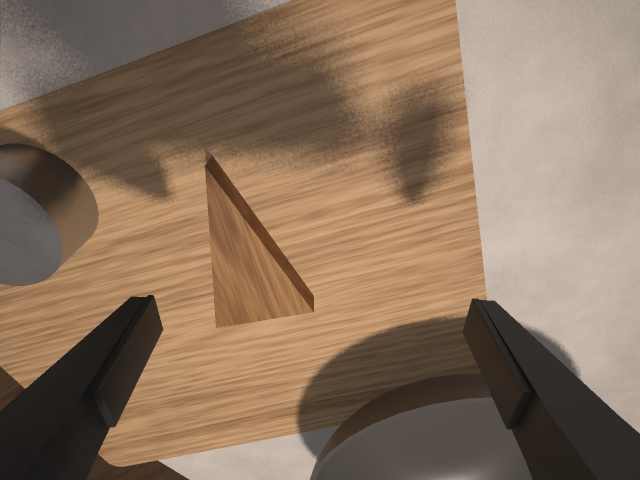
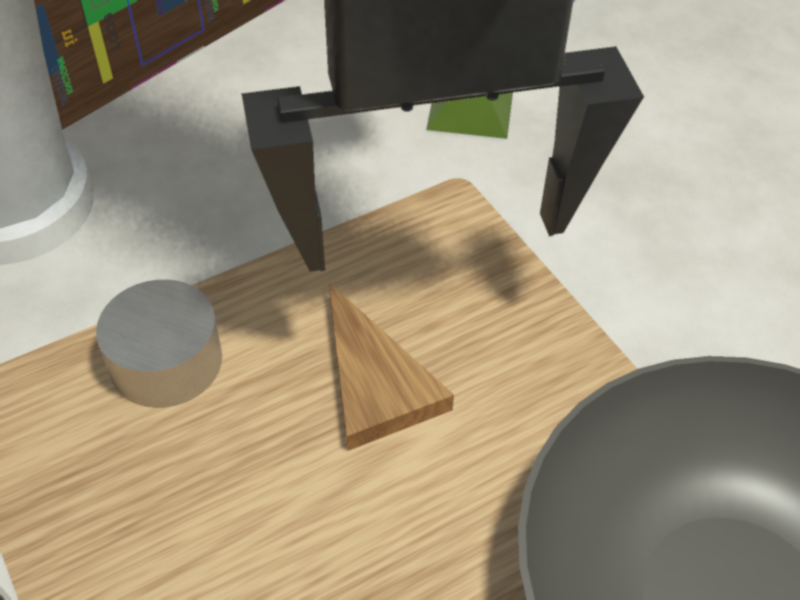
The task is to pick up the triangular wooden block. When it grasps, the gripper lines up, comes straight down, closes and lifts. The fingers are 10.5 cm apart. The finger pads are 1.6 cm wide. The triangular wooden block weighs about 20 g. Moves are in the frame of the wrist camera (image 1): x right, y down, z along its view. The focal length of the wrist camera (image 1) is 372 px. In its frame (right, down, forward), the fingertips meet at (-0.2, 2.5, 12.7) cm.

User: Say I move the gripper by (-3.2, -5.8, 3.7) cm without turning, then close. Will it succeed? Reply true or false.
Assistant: true

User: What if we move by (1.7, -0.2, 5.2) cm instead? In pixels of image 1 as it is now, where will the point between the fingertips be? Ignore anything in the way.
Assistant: (351, 288)

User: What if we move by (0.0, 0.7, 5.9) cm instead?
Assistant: (315, 304)

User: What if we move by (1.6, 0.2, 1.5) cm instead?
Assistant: (355, 310)

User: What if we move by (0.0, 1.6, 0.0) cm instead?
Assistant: (313, 359)
